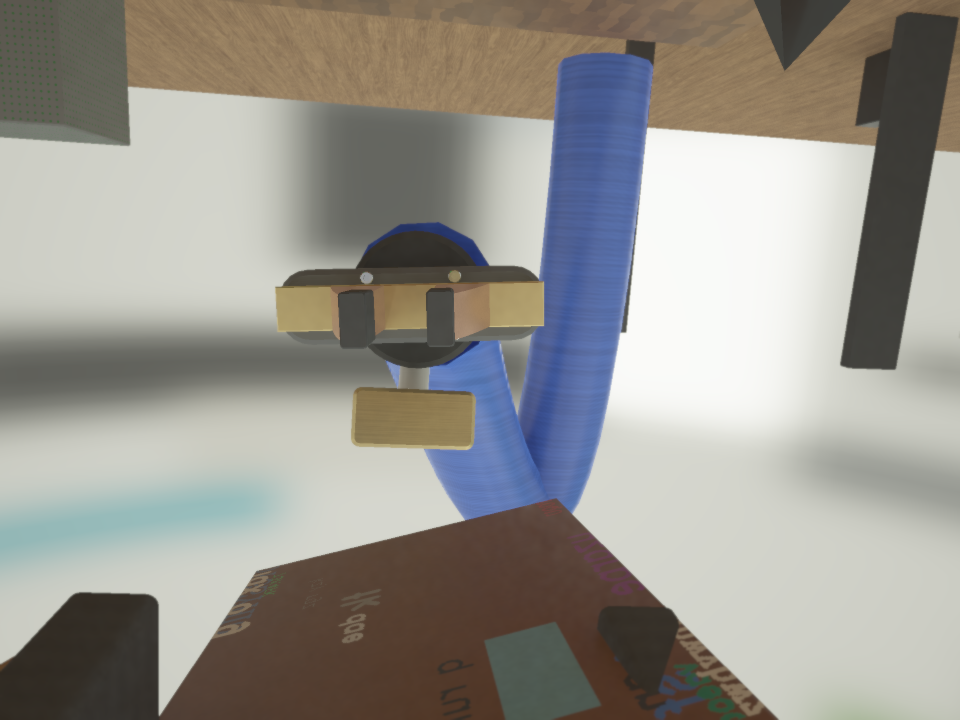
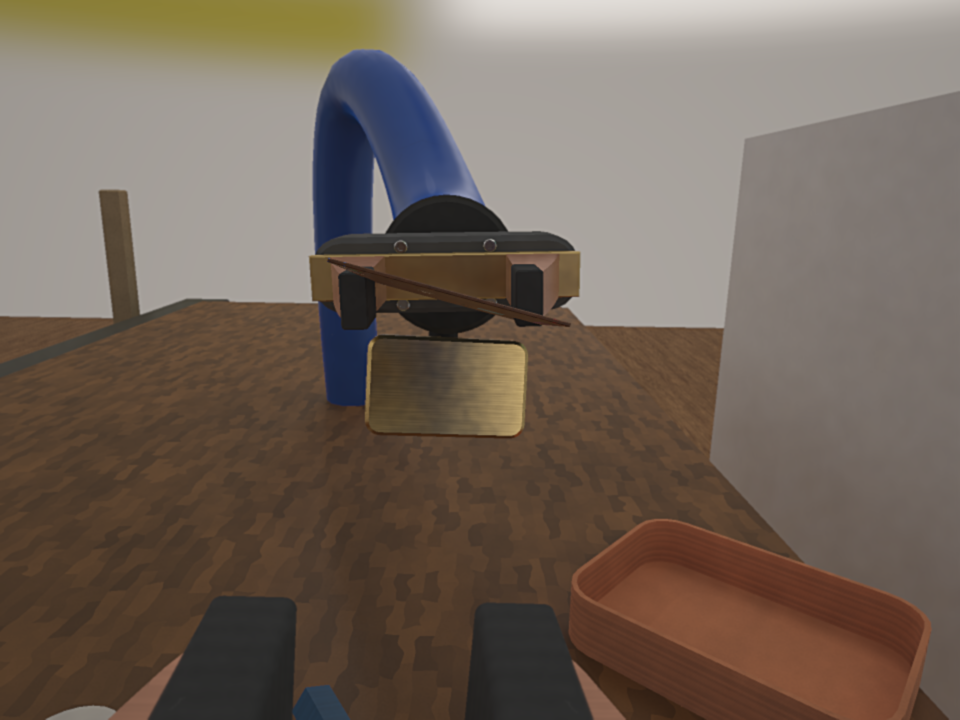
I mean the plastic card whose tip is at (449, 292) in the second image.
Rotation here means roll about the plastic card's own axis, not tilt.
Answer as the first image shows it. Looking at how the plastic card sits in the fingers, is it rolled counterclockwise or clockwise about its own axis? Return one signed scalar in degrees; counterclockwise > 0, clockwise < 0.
16
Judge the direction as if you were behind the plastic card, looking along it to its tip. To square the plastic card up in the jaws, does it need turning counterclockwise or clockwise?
clockwise
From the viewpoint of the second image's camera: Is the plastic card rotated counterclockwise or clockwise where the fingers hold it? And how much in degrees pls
clockwise, 16°
